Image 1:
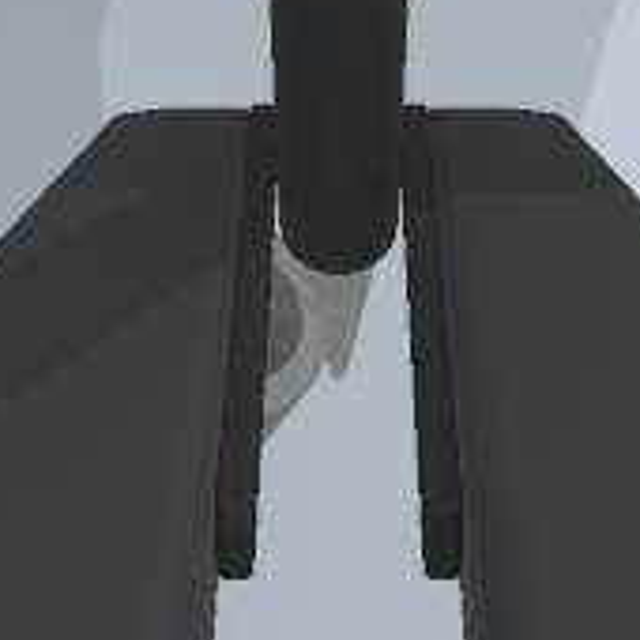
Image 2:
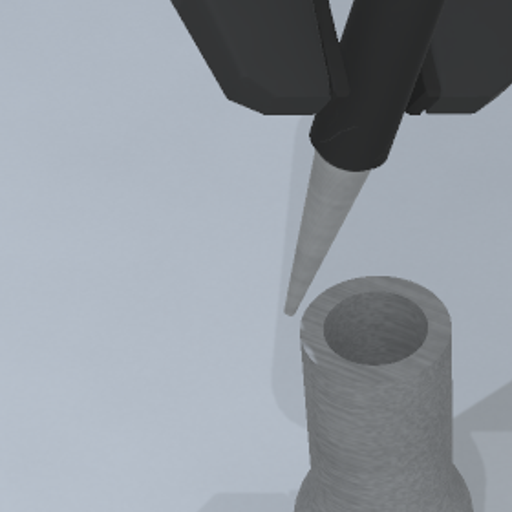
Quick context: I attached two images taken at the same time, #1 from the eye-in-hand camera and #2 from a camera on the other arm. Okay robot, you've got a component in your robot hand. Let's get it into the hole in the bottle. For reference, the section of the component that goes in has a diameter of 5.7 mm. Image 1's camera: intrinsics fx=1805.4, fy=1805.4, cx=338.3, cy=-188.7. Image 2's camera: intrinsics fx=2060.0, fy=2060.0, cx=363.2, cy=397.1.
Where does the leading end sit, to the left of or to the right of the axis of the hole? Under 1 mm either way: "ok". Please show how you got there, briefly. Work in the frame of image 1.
Leading end at [338, 373], hole at [235, 313]
Gap along the axis ≈ 1.6 mm
Pushed straight in, it lands at [331, 381]
Its miss has a component of 98.1 px right
Scale that way ≈ 13.36 px/mm
Offset = 98.1 / 13.36 = 7.3 mm
Answer: Right
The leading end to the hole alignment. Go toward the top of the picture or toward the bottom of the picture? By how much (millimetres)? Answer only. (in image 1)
Up, 4.1 mm
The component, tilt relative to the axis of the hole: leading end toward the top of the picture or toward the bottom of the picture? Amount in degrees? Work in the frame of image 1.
Down, 3 deg
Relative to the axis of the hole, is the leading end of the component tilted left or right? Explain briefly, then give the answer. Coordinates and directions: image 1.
Leading end at [338, 373]
30 mm back along its center line: [338, 139]
If it were straight, that would be at [501, 177]
The difference has a component of 154.2 px left
At about 16.02 px/mm, that's 154.2 / 16.02 = 9.6 mm
Its upper end leans asin(9.6 / 30) = 19° that way, so its leading end points right
Answer: Right
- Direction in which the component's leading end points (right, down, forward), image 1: [0.00, 0.69, 0.73]
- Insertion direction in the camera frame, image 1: [-0.32, 0.61, 0.72]
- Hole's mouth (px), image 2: [375, 327]
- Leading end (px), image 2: [289, 312]
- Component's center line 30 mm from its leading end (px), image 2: [378, 60]
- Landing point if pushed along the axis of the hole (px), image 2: [290, 323]
